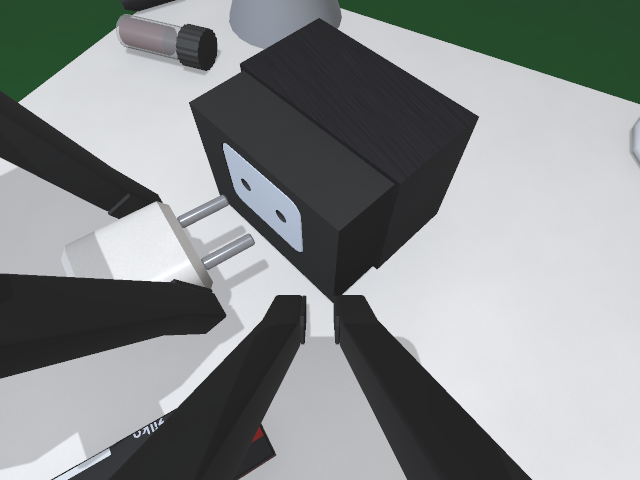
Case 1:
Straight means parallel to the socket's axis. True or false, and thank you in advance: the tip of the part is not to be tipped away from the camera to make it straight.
False
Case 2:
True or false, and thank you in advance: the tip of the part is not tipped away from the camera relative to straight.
True
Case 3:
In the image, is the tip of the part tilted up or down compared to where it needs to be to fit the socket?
down
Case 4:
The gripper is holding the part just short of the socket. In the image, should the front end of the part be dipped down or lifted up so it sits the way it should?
up
